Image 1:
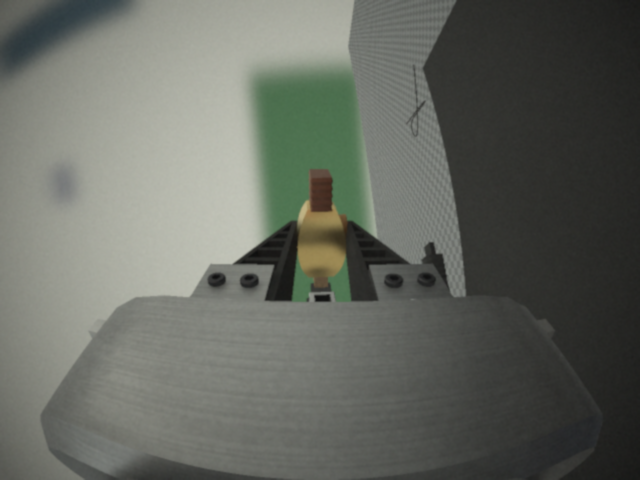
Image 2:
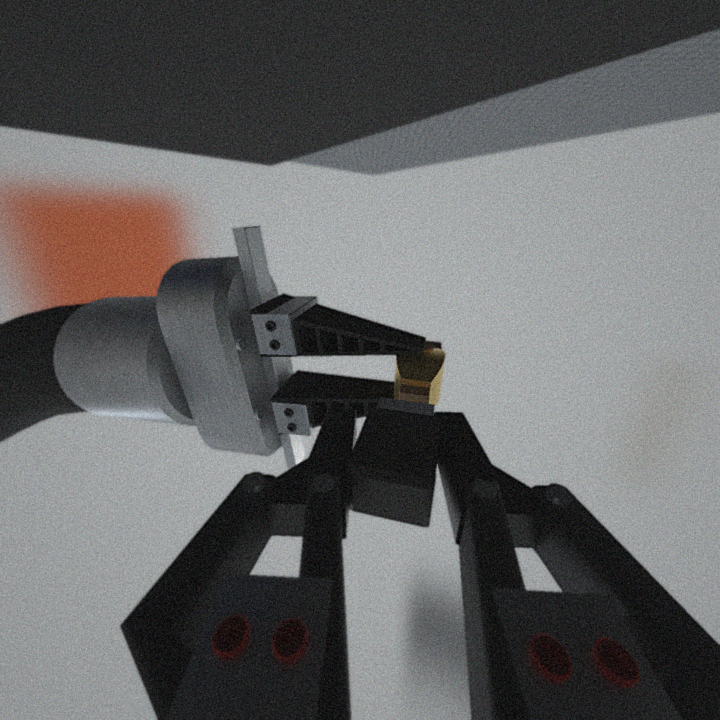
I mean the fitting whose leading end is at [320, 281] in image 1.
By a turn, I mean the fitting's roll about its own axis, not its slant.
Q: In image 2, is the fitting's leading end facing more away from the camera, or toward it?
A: toward
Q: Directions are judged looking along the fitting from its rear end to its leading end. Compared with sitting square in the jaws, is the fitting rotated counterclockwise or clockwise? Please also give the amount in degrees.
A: 5° counterclockwise
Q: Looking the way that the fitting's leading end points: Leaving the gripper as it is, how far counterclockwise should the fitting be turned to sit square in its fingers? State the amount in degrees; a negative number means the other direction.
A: -5
